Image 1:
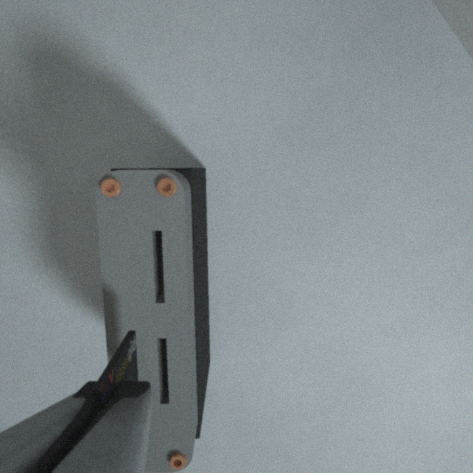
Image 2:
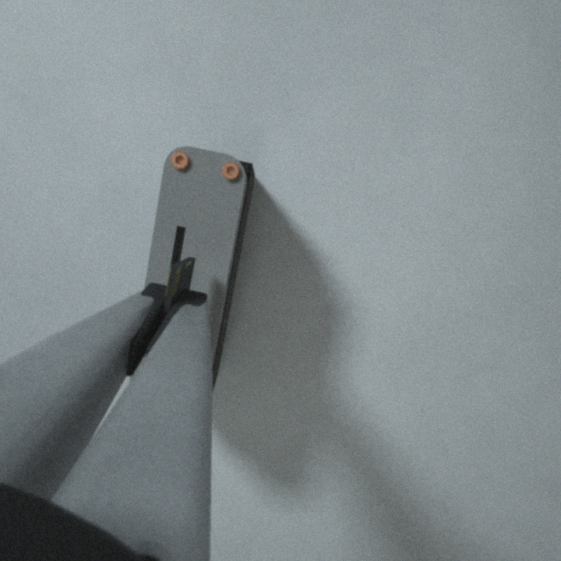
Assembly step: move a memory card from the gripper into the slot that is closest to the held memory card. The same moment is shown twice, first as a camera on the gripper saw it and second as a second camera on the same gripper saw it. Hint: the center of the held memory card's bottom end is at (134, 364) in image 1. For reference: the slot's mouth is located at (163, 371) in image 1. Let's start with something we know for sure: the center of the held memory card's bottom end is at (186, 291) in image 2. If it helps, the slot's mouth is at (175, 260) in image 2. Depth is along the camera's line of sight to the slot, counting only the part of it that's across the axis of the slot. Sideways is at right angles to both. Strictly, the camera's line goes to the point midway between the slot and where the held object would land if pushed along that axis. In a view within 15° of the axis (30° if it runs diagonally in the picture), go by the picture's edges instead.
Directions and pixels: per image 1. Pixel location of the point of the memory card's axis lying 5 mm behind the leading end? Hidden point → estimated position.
(130, 373)
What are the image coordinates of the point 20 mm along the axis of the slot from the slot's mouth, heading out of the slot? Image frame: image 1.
(150, 406)
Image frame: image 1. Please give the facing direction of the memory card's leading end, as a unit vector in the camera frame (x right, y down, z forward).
[0.00, -0.19, 0.98]
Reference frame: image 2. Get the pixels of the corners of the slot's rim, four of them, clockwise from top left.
(176, 225), (185, 227), (174, 295), (165, 293)
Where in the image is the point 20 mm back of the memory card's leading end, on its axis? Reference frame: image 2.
(175, 301)
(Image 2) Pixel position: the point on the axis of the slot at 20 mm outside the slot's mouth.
(163, 267)
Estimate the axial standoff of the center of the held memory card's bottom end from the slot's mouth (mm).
10
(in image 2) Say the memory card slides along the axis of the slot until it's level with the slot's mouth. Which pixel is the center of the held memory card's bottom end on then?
(191, 286)
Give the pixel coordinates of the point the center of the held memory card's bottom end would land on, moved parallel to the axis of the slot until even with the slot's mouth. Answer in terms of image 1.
(142, 349)
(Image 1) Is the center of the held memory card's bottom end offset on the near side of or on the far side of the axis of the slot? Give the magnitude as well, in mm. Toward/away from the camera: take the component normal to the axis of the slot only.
5 mm to the near side
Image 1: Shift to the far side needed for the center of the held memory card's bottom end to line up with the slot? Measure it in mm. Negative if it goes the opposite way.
5
